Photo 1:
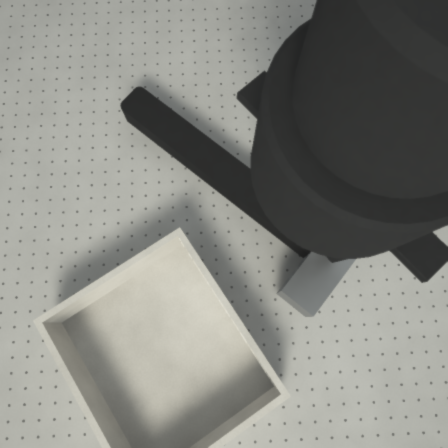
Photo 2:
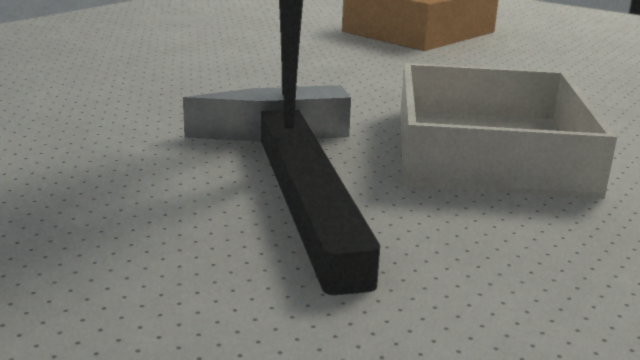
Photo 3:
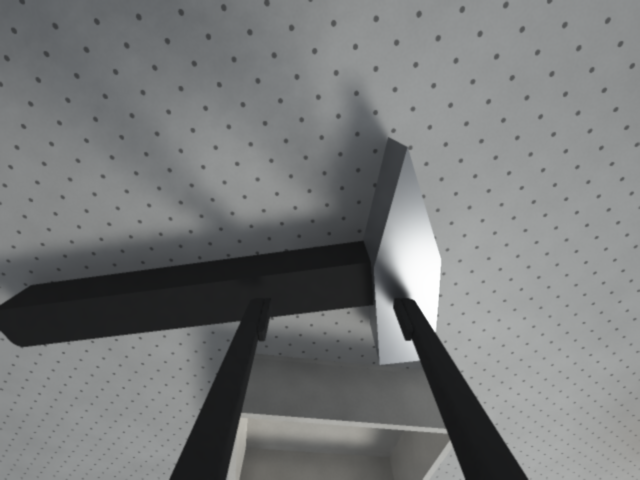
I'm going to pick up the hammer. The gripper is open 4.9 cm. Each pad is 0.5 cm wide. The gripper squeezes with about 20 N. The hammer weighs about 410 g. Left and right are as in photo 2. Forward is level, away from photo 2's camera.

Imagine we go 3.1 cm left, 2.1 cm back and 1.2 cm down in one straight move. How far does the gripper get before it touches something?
About 0.1 cm
